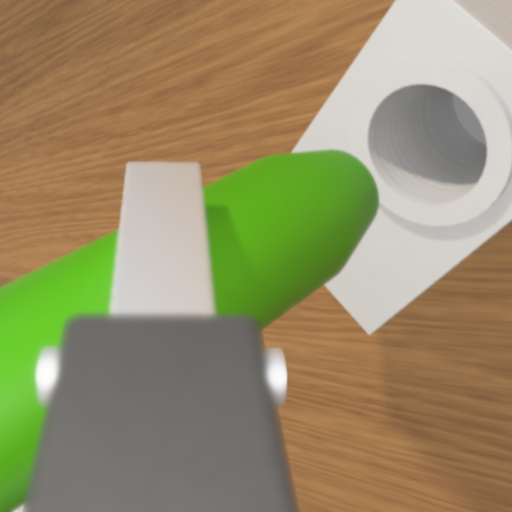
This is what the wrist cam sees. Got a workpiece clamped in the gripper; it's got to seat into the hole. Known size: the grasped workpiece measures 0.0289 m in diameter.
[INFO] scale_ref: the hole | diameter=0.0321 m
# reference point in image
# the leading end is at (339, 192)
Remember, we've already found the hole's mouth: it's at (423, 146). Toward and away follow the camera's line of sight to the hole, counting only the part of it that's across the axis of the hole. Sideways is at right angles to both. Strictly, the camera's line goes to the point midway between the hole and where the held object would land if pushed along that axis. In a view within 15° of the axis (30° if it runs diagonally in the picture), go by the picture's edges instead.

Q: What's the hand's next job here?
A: It's lined up and straight, so guide it straight in.
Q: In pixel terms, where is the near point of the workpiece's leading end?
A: (370, 173)
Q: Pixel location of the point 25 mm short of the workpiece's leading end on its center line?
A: (267, 235)
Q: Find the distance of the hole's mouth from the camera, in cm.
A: 17.9 cm
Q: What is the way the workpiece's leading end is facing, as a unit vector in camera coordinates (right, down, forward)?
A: [0.72, -0.39, 0.57]
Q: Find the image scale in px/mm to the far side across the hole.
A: 3.6
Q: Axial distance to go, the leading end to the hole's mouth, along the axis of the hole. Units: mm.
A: 36.5 mm
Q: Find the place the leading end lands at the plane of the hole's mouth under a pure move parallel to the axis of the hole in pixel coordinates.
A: (422, 143)
